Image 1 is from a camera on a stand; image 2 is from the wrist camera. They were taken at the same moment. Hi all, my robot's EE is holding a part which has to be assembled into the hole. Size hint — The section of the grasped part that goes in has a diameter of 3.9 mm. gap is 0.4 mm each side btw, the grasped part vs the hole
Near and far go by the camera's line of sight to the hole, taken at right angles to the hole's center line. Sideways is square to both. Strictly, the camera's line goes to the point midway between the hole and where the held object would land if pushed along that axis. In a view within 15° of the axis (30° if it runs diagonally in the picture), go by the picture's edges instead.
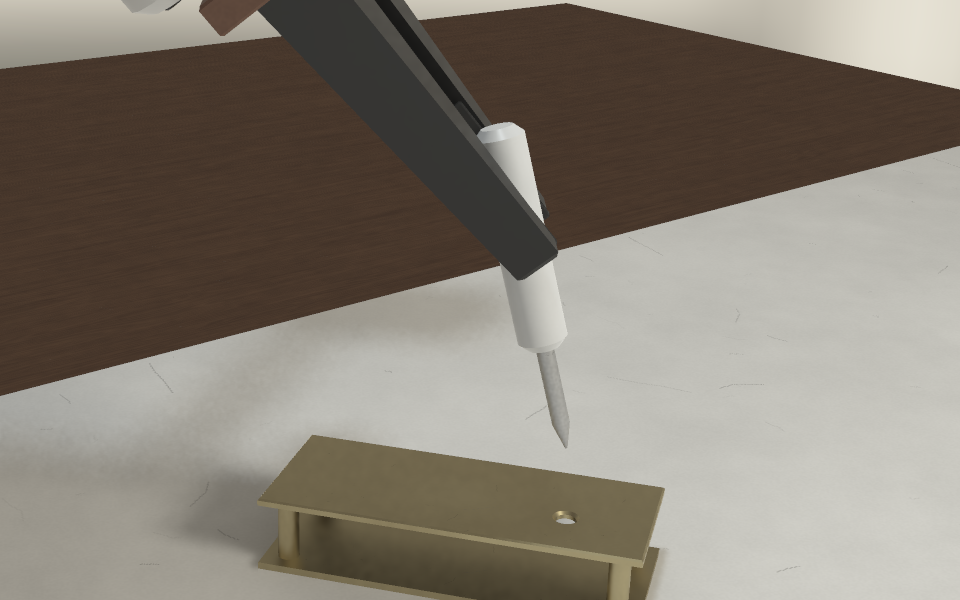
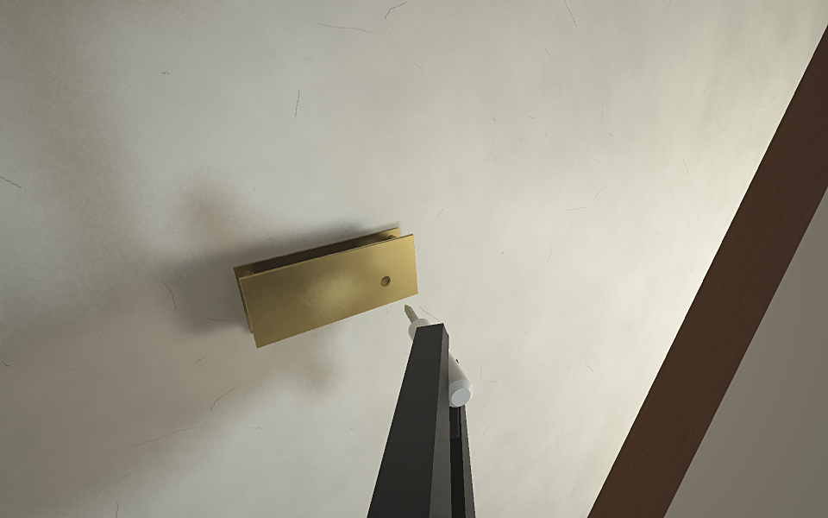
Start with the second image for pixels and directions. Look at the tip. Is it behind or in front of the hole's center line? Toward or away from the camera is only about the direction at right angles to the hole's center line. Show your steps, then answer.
The second image: tip at (405,304), hole at (385,281)
The first image: tip at (566,447), hole at (565,517)
Let g be the gap along the axis, d the offset away from the second image's camera, and s the offset downward in the second image
s ≈ 3.9 mm
In the second image it looks 14.8 mm out along the axis: 0.55 g + 0.83 d - 0.01 s = 14.8
In the first image it looks 15.0 mm out along the axis: 0.88 g - 0.4 d - 0.26 s = 15.0
Solving: g = 20.2 mm, d = 4.5 mm
Answer: Behind
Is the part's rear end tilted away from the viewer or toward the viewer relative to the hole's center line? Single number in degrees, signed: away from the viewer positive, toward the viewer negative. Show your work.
Tip at (405,304)
50 mm back along its center line: (438,360)
If it were straight, that would be at (468,351)
The difference has a component of 16.3 px toward the viewer
At about 1.78 px/mm, that's 16.3 / 1.78 = 9.2 mm
Its rear end leans asin(9.2 / 50) = 11° that way, so its tip points away from the viewer
Answer: -11
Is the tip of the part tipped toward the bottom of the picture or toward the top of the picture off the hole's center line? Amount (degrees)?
11° up
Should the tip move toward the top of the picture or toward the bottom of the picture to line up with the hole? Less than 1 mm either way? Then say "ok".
Up
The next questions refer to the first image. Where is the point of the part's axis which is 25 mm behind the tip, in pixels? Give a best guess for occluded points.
(543,341)
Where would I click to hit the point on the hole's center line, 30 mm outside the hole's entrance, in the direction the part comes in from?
(574,396)
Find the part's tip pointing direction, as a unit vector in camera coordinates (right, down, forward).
[0.21, 0.94, 0.28]
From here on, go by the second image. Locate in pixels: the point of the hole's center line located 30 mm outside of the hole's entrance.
(414,301)
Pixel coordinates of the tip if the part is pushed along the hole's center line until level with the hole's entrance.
(386,291)
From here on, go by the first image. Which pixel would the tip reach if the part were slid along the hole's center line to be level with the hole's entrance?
(560,529)
